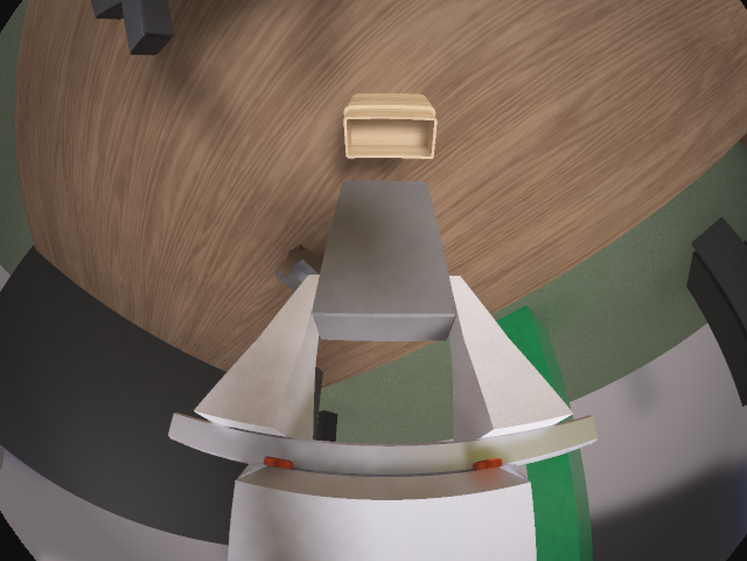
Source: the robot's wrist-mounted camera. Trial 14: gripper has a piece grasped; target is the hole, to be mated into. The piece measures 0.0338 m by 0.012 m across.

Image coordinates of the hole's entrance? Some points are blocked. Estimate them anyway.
(390, 137)

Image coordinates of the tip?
(384, 193)

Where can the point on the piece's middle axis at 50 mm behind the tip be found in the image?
(384, 284)

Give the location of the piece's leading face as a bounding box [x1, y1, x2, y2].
[344, 181, 425, 204]

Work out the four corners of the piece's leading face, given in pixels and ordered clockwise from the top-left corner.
(344, 181), (425, 182), (422, 204), (346, 204)

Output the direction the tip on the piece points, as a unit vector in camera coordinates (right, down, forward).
[0.01, -0.72, 0.69]

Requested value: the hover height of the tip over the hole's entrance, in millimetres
29 mm

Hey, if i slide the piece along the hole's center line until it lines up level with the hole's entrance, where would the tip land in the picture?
(384, 164)

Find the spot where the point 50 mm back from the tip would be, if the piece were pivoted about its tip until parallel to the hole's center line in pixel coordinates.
(384, 284)

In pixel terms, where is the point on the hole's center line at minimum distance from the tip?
(391, 161)

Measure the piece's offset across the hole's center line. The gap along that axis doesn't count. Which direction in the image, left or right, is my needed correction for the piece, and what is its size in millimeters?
Right, 3 mm

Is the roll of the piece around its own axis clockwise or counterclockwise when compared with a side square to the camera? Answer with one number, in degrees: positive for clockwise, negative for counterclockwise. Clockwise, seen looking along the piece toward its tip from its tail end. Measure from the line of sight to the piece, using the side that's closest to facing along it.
0.2

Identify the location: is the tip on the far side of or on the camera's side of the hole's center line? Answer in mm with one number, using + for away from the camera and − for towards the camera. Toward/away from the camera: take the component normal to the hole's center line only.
14

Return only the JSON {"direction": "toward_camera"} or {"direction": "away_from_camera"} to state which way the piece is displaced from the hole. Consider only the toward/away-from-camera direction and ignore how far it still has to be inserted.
{"direction": "away_from_camera"}

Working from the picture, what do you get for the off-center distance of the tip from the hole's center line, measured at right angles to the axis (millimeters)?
15 mm
